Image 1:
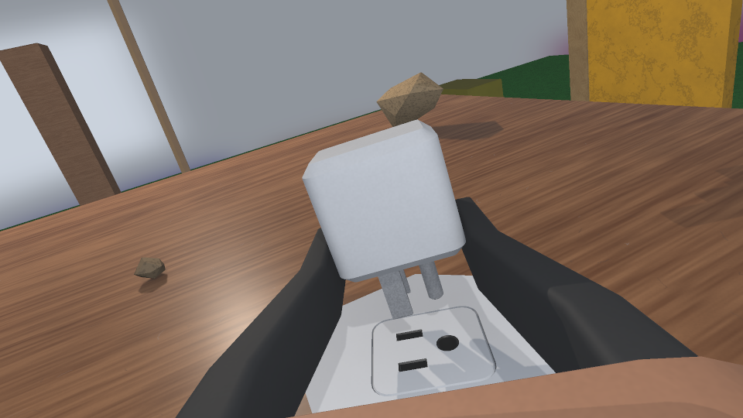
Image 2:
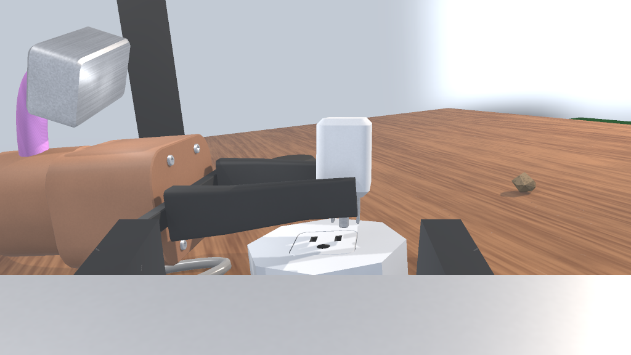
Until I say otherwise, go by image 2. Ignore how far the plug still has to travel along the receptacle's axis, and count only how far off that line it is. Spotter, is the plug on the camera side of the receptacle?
Yes
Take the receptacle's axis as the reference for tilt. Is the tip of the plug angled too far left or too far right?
Too far left
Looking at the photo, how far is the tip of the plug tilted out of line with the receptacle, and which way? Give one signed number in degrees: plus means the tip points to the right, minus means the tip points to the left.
-5°
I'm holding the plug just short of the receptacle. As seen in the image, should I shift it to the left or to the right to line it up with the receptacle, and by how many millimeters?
To the left, 10.6 mm
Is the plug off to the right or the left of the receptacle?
It's off to the right.
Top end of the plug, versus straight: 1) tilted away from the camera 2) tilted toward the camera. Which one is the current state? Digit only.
1
